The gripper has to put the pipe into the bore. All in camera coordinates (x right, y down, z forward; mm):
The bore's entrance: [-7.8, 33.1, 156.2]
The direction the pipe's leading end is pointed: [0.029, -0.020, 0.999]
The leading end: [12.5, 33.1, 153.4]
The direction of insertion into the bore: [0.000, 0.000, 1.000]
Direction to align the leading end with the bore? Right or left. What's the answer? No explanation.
left
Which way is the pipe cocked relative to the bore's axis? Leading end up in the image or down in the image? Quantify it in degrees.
up, 1.1 deg
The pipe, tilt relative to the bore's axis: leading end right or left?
right
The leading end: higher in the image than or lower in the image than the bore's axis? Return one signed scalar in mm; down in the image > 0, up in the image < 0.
0
